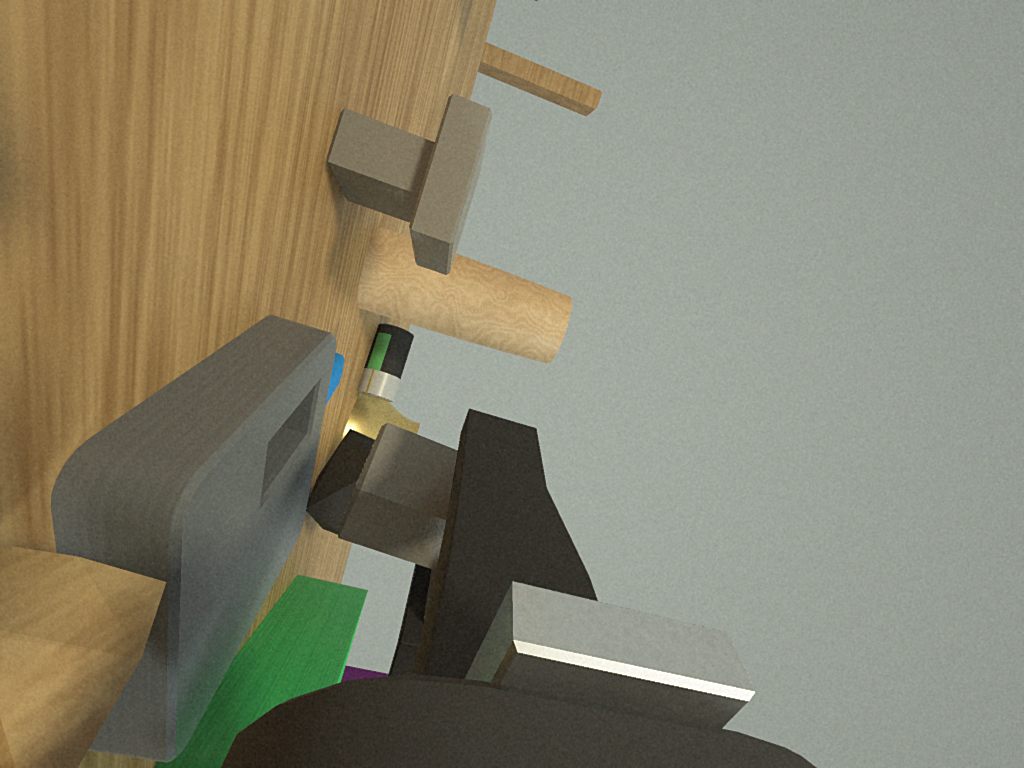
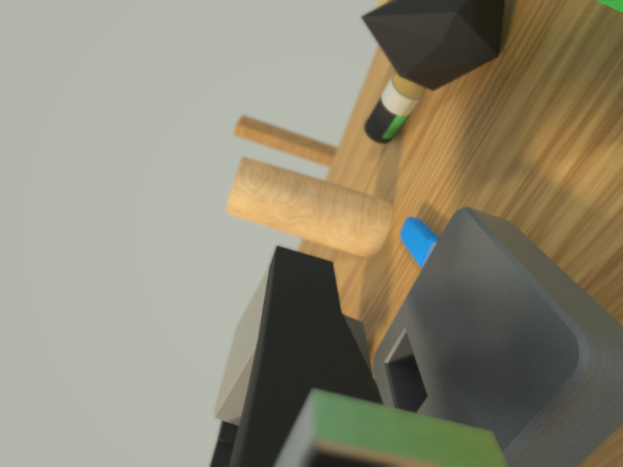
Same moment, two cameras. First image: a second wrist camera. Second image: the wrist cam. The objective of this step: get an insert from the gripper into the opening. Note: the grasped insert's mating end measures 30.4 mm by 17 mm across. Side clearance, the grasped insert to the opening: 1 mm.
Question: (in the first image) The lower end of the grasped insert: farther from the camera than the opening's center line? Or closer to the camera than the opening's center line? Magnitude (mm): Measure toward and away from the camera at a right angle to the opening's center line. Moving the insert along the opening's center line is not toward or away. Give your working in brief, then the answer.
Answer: The first image: leading end at (360, 474), opening at (292, 438)
The second image: leading end at (358, 367), opening at (403, 377)
Let g be the gap along the axis, d the offset away from the first image's camera, and s the offset downward in the first image
s ≈ 4.6 mm
In the first image it looks 19.0 mm out along the axis: 0.97 g + 0.23 d = 19.0
In the second image it looks 0.6 mm across the axis (down is positive): -0.99 d - 0.14 s = 0.6
Solving: g = 19.9 mm, d = -1.3 mm
Answer: closer, 1.3 mm

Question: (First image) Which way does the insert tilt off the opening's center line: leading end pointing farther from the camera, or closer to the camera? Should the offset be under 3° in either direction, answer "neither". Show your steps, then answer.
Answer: If it were straight, the insert would be seen about 85° from end-on
It's seen about 91° from end-on
Its tail end leans 91 - 85 = 6° farther from the camera, so its leading end points closer to the camera
Answer: closer

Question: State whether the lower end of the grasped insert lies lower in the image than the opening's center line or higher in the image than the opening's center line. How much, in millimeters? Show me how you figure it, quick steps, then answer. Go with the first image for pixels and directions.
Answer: Leading end at (360, 474), opening at (292, 438)
Gap along the axis ≈ 19.9 mm
Pushed straight in, it lands at (285, 454)
Its miss has a component of 17.7 px down in the image
Scale that way ≈ 3.88 px/mm
Offset = 17.7 / 3.88 = 4.6 mm
Answer: lower, 4.6 mm

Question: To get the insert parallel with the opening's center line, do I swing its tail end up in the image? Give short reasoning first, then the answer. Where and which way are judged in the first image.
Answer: Leading end at (360, 474)
20 mm back along its center line: (429, 499)
If it were straight, that would be at (432, 492)
The difference has a component of 7.2 px down in the image
At about 3.71 px/mm, that's 7.2 / 3.71 = 1.9 mm
Its tail end leans asin(1.9 / 20) = 5° that way, so its leading end points up in the image
Answer: yes
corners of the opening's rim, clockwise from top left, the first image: (319, 381), (310, 434), (261, 504), (269, 443)
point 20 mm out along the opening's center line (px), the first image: (367, 458)
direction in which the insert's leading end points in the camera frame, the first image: [-0.89, -0.39, -0.23]
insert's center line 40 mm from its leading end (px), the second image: (257, 328)
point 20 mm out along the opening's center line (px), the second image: (354, 364)
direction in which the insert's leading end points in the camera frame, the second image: [0.89, 0.41, 0.20]
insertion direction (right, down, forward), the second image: [0.95, 0.29, 0.16]
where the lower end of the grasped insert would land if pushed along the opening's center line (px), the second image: (408, 380)

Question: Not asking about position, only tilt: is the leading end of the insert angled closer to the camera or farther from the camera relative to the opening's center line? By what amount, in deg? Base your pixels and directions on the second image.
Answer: farther, 5°

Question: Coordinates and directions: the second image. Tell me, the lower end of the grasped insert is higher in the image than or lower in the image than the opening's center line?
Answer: lower
